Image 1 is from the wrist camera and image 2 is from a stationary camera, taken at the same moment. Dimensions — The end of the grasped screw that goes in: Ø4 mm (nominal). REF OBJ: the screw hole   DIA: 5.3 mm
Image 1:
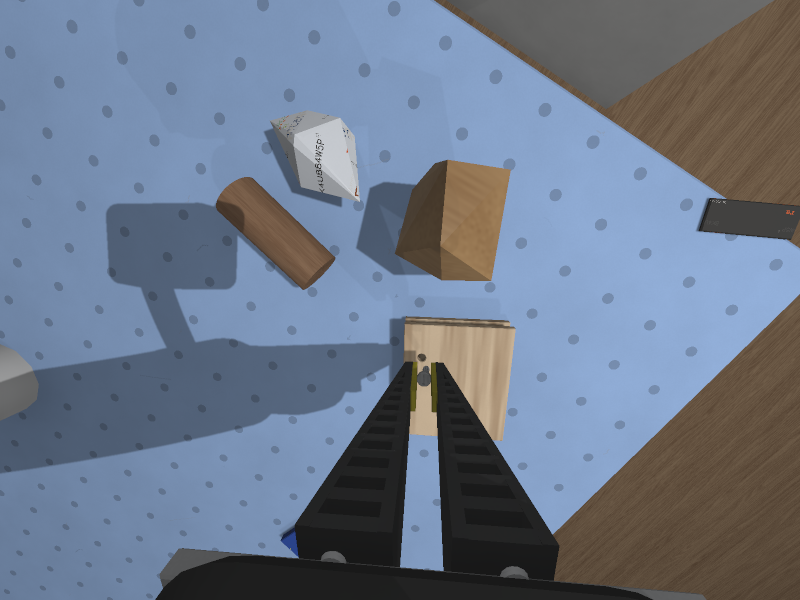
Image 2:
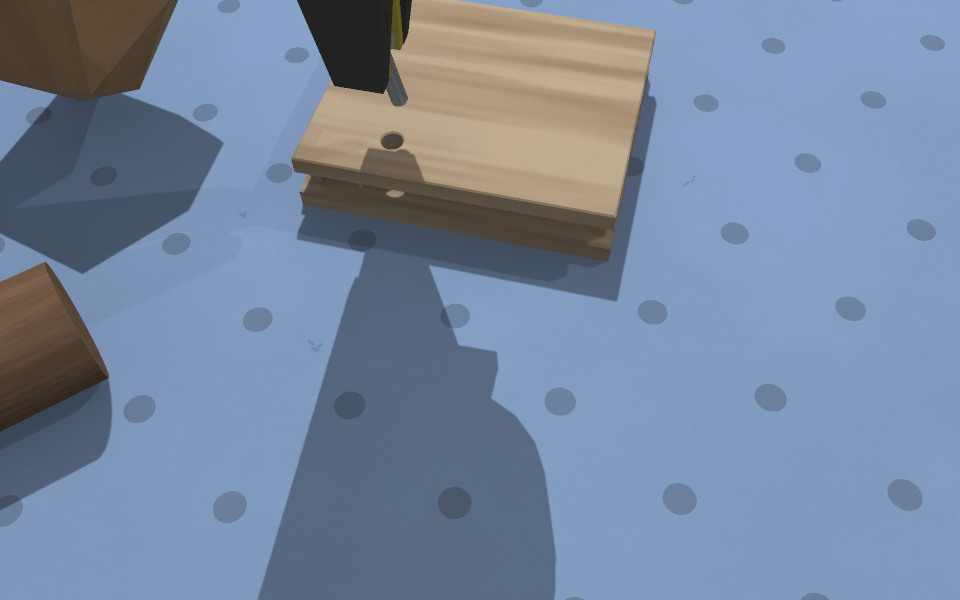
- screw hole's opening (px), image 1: [421, 357]
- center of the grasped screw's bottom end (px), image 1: [426, 368]
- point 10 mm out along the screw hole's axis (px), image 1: [421, 365]
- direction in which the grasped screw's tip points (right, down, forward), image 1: [0.15, -0.05, 0.99]
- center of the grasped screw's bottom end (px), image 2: [400, 100]
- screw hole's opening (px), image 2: [391, 140]
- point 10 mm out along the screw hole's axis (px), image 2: [388, 109]
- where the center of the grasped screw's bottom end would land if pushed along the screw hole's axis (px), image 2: [403, 133]
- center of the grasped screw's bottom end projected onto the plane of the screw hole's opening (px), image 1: [426, 361]
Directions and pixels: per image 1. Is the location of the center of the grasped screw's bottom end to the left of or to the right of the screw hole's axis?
right
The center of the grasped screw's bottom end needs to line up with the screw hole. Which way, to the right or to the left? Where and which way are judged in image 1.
left
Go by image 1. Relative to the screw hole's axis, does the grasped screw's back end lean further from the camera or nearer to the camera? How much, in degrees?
11 degrees nearer
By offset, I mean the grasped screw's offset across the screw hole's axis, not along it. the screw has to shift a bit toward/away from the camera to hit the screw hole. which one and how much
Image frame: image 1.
toward, 2.1 mm
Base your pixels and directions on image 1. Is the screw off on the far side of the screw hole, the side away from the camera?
Yes
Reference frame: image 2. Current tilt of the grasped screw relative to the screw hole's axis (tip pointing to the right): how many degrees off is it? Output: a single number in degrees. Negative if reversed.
11
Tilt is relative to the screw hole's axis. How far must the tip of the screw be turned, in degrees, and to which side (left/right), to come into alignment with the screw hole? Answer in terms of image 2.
11 degrees, left
